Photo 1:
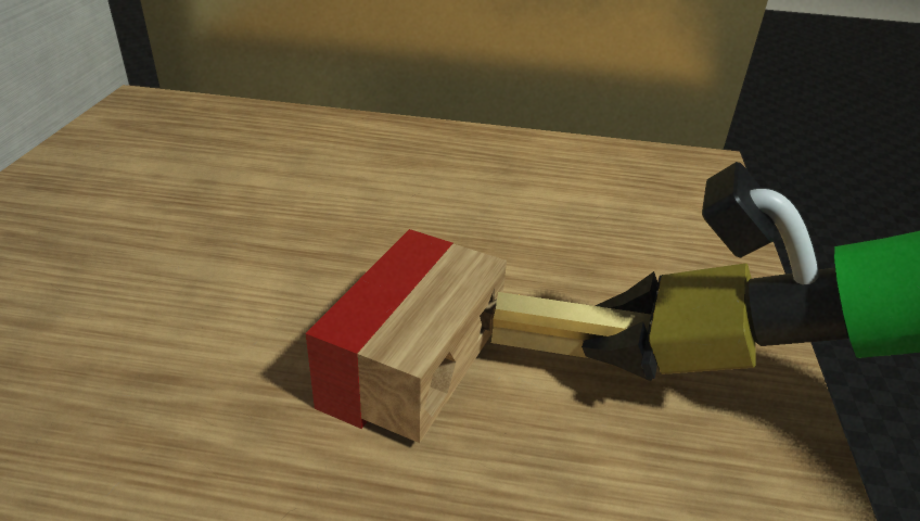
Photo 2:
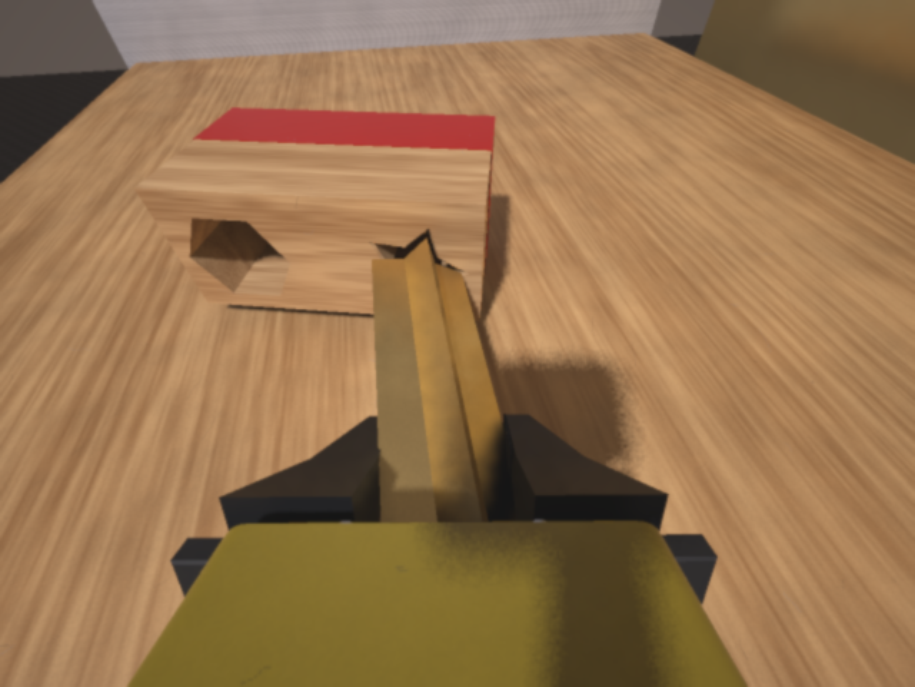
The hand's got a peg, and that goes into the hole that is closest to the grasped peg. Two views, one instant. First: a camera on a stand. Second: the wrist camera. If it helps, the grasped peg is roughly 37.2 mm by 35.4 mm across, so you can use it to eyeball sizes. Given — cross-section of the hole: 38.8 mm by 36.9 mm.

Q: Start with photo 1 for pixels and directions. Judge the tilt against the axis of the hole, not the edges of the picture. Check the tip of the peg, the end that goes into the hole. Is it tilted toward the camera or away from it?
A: Toward the camera
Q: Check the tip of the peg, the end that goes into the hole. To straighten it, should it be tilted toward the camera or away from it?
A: Away from it
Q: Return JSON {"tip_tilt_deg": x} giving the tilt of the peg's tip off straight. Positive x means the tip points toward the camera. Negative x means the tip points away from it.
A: {"tip_tilt_deg": 11}
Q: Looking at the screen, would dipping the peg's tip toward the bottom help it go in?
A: No
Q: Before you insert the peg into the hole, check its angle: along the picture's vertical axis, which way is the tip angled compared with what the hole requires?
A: Down
